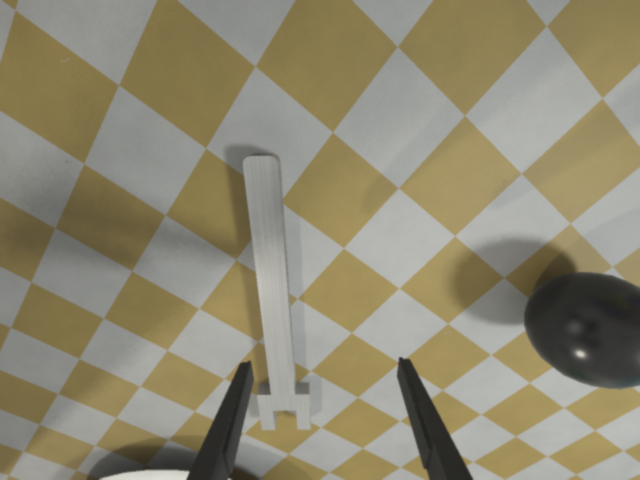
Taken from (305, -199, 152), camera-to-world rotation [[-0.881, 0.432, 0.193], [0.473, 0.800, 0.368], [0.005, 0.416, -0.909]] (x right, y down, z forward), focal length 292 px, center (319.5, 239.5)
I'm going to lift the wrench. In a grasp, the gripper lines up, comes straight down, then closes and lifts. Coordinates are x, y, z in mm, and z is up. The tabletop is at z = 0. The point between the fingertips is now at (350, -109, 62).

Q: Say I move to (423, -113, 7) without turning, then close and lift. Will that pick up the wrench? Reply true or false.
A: false

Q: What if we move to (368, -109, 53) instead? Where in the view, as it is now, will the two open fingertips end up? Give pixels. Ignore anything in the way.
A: (225, 366) and (357, 363)
